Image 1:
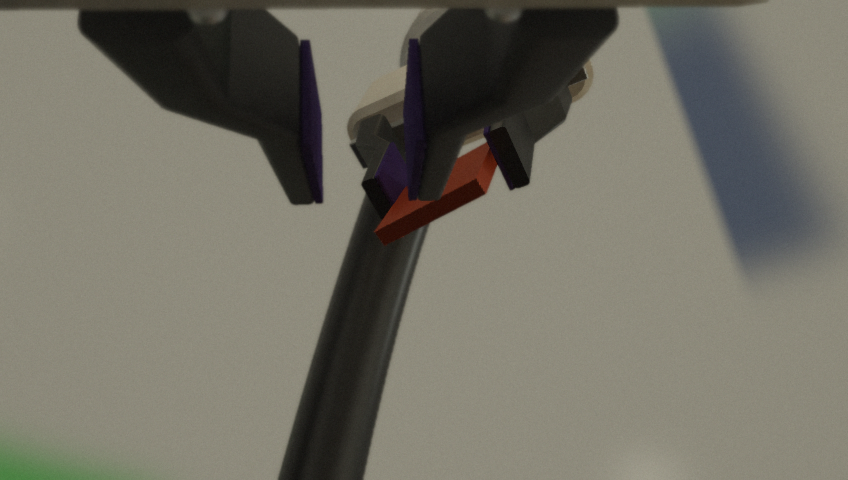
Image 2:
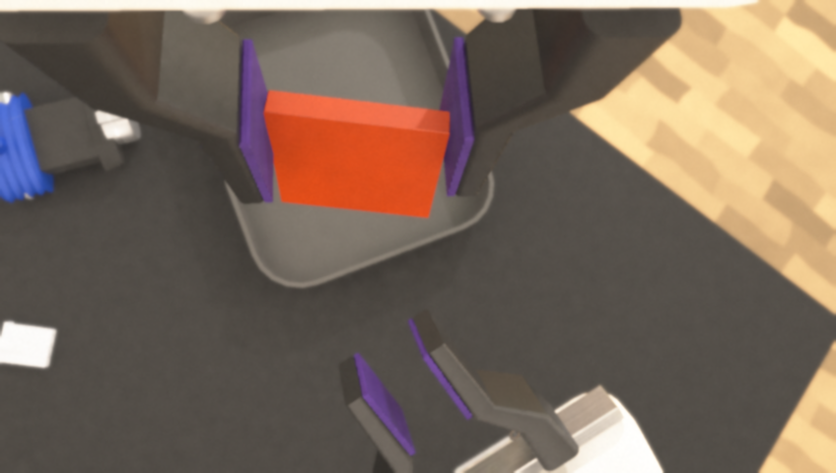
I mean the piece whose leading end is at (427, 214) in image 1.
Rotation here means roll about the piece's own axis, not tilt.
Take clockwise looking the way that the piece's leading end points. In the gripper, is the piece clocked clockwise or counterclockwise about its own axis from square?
clockwise

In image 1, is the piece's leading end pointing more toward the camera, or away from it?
toward

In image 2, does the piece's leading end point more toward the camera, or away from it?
away

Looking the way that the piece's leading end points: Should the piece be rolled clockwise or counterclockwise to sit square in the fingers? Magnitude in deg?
8° counterclockwise
